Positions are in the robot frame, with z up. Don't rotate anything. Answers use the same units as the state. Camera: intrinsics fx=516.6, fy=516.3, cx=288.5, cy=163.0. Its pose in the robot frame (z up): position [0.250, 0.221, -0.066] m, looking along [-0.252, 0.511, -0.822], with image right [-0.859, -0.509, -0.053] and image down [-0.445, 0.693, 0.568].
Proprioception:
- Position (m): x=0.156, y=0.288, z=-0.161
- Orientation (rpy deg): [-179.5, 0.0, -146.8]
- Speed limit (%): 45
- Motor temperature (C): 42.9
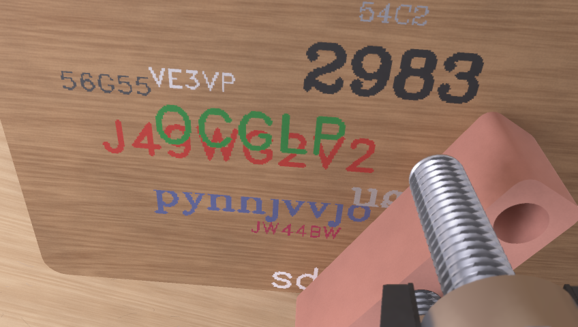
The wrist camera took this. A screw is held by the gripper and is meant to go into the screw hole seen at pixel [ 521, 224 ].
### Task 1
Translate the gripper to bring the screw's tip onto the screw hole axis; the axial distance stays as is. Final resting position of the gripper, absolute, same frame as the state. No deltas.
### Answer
x=0.114, y=0.289, z=-0.161
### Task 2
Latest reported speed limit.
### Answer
45%
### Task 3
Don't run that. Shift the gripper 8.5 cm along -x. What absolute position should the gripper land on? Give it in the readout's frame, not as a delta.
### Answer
x=0.071, y=0.288, z=-0.161
